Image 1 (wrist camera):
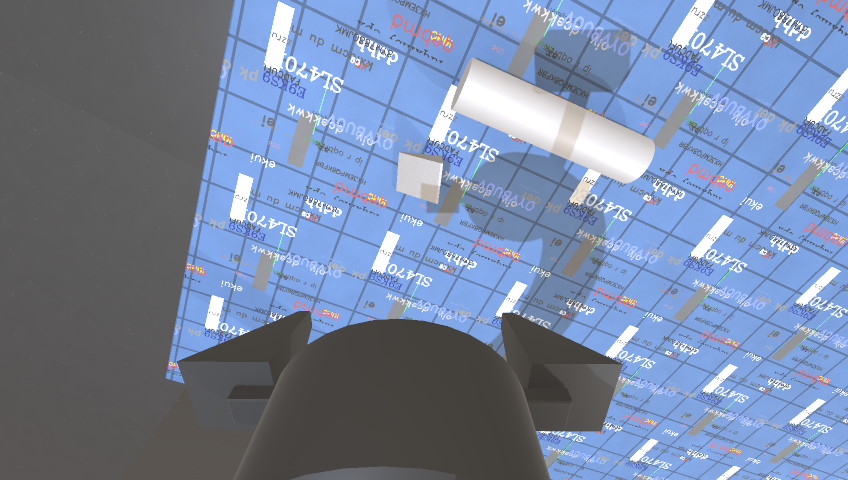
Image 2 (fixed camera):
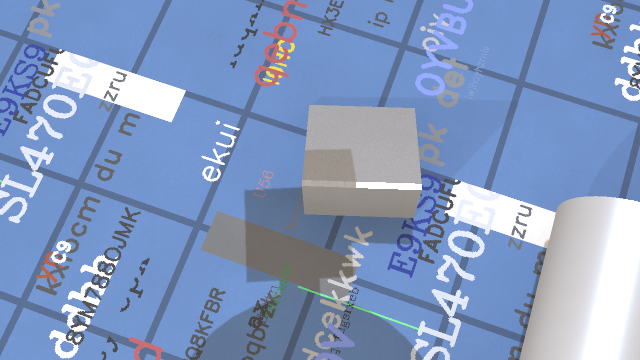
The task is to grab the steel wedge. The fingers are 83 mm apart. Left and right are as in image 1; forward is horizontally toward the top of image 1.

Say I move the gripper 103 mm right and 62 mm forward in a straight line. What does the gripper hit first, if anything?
Nothing
